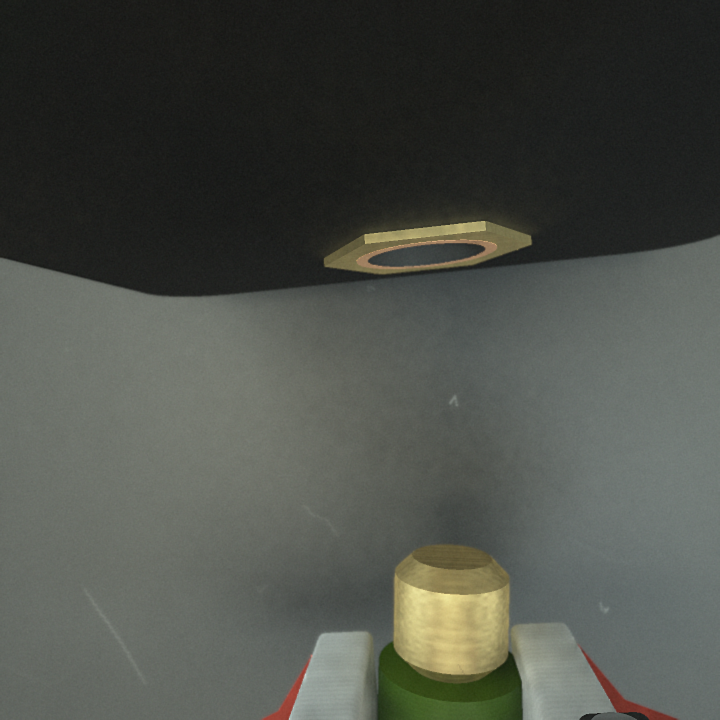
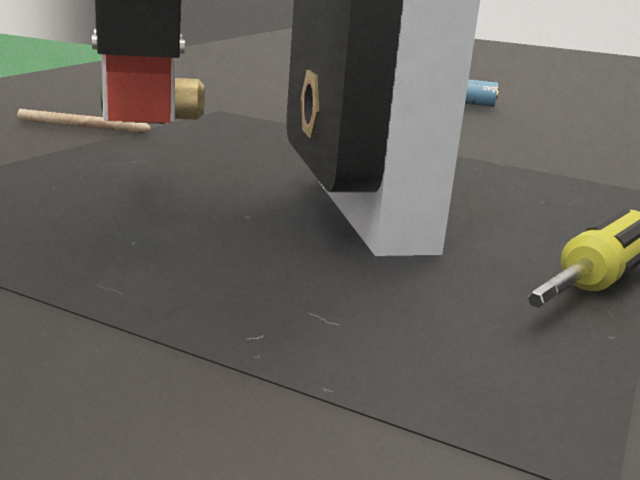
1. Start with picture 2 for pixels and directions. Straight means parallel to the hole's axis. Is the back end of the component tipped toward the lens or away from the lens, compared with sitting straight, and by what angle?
Away from the lens, 6.0°
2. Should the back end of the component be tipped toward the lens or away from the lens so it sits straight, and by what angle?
Toward the lens, 6.0°
